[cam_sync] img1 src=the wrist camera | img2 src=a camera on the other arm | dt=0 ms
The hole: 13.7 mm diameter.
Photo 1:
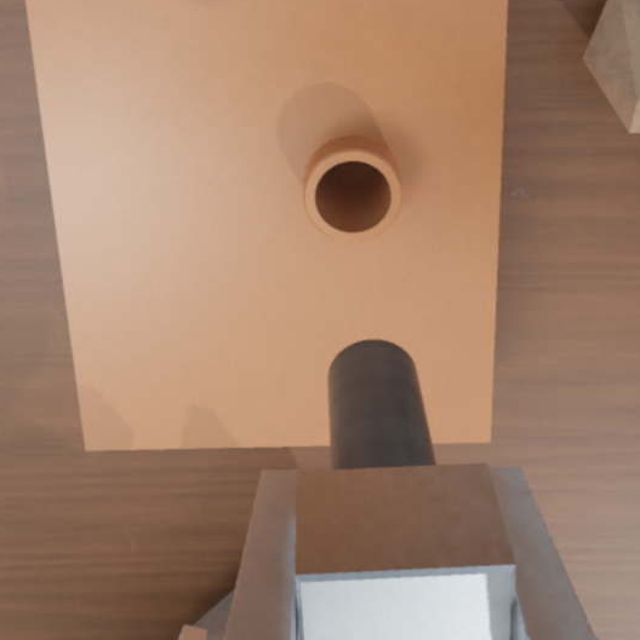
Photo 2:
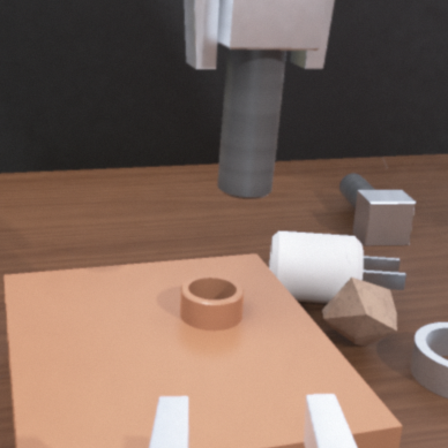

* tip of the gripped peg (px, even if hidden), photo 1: [372, 375]
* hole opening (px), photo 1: [353, 197]
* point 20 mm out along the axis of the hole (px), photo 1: [356, 240]
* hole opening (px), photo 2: [212, 288]
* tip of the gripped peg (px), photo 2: [244, 191]
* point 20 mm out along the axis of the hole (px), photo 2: [215, 223]
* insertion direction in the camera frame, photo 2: [-0.04, 0.94, 0.34]
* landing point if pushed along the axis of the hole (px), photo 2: [236, 315]
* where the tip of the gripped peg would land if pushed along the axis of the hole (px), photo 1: [364, 277]
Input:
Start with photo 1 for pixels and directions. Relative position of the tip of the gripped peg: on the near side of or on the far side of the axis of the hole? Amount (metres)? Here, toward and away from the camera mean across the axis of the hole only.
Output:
0.016 m to the far side
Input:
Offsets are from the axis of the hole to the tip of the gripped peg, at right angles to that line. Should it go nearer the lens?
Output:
Yes
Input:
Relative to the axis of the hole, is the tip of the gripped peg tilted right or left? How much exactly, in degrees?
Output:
1 degree left
